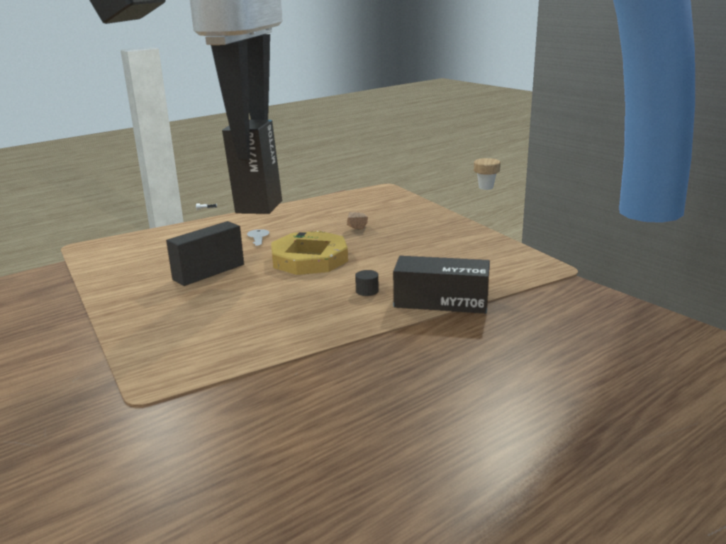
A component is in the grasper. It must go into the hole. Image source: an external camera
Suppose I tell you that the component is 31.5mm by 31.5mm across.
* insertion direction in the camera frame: [0.03, 0.91, 0.41]
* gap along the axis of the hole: 43.0 mm
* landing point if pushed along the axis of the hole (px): (263, 253)
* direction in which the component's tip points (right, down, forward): [0.07, 0.90, 0.43]
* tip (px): (259, 207)
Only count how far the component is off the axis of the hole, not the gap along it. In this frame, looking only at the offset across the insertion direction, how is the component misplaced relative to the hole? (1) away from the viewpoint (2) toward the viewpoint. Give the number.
2
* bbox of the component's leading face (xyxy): [236, 201, 281, 214]
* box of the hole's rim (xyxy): [284, 238, 331, 255]
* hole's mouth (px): (308, 246)
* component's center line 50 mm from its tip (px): (251, 151)
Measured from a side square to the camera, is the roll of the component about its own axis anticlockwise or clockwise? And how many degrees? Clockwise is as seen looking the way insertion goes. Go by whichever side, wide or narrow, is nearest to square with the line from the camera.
clockwise, 24 degrees
